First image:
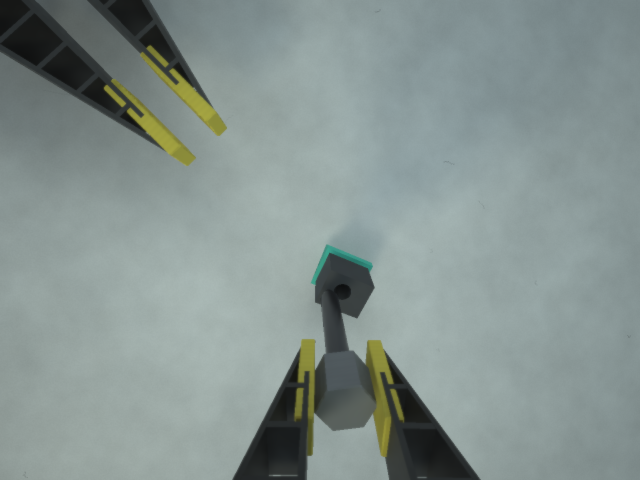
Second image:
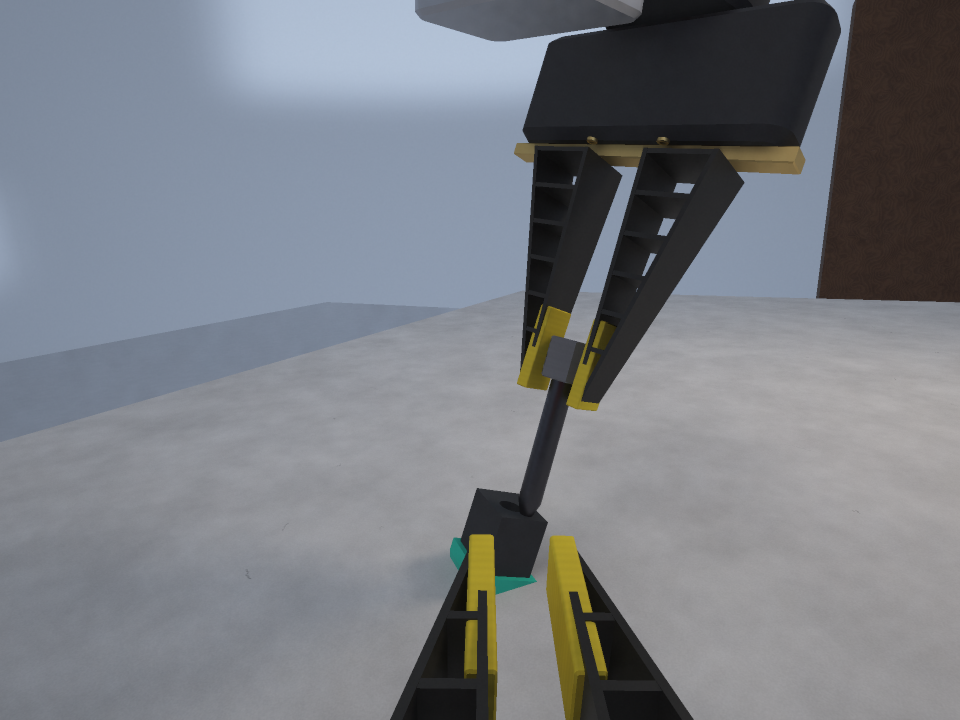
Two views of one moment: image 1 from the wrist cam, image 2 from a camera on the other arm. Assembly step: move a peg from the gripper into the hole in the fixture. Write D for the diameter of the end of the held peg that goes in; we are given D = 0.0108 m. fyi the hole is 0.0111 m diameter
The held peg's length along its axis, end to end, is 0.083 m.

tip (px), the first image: (328,293)
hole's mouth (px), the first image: (342,292)
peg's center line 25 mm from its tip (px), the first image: (332,316)
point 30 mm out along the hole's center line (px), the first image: (346,320)
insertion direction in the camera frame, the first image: [0.00, -0.34, 0.94]
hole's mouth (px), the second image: (510,506)
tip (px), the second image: (525,514)
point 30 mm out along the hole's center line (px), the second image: (529,447)
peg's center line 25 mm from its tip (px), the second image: (540,462)
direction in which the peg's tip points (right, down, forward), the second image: [-0.26, 0.96, 0.07]
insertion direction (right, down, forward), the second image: [-0.29, 0.95, 0.10]
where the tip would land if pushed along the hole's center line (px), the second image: (525,514)
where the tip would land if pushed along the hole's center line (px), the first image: (328,293)
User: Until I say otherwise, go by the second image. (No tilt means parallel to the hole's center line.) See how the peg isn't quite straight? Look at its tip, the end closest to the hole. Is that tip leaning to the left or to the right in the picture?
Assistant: Right
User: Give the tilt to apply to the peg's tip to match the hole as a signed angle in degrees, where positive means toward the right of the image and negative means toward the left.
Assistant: -2°
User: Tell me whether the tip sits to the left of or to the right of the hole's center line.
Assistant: right
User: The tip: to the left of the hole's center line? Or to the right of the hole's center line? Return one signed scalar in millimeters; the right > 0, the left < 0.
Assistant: 8
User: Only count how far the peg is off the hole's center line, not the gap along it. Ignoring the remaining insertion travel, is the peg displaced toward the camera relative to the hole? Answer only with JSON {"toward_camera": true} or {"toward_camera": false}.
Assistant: {"toward_camera": true}
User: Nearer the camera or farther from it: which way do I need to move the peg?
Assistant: Farther from it.
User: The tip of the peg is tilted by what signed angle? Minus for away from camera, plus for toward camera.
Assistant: +2°
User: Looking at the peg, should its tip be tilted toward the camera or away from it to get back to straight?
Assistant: away
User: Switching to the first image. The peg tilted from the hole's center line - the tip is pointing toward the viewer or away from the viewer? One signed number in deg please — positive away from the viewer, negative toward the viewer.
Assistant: 0
